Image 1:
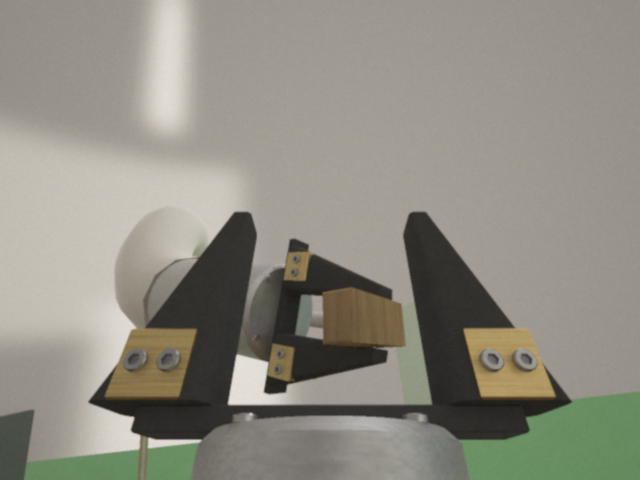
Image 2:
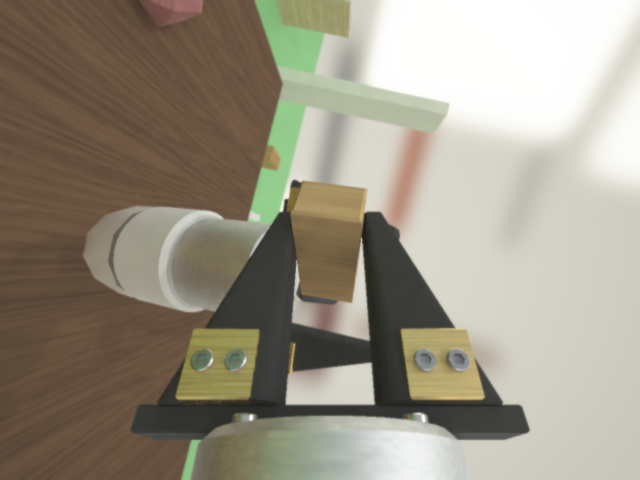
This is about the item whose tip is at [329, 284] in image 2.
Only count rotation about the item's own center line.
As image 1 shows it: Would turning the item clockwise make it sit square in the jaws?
yes
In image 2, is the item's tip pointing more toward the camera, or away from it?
away
